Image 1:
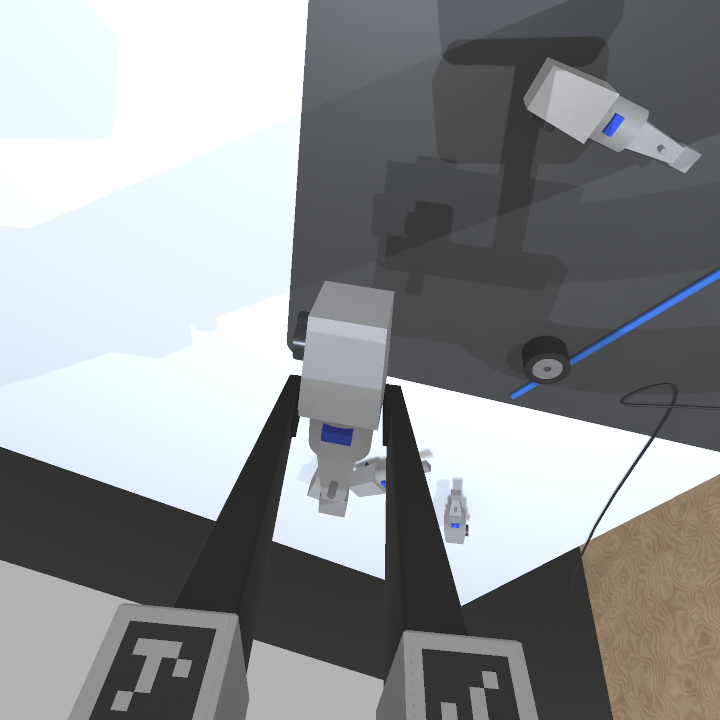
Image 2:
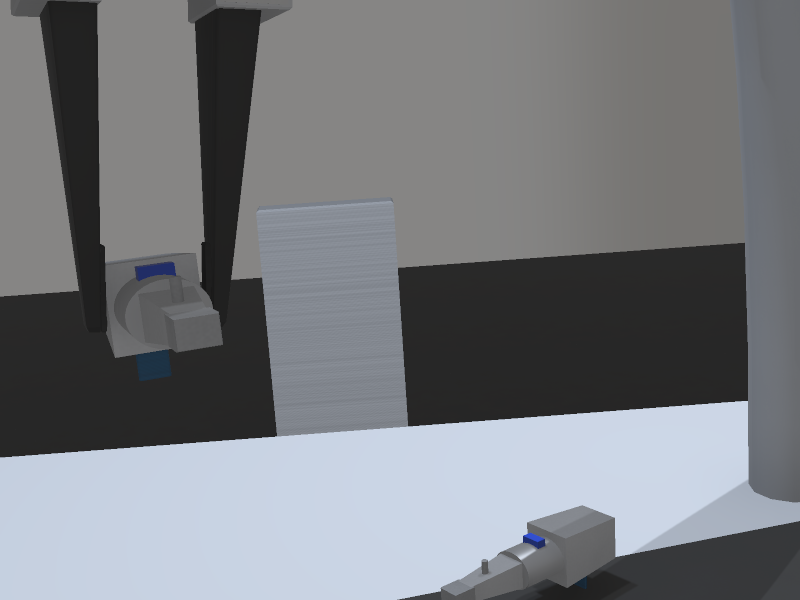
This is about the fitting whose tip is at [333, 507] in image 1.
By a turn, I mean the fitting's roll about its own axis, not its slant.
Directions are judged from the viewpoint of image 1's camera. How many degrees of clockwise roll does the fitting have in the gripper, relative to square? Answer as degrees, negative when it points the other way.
7
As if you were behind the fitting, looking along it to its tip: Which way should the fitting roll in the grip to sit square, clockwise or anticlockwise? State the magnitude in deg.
anticlockwise, 7 degrees
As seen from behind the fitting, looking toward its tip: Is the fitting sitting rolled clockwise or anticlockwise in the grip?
clockwise
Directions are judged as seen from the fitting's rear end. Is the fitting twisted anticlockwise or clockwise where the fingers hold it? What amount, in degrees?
clockwise, 7 degrees
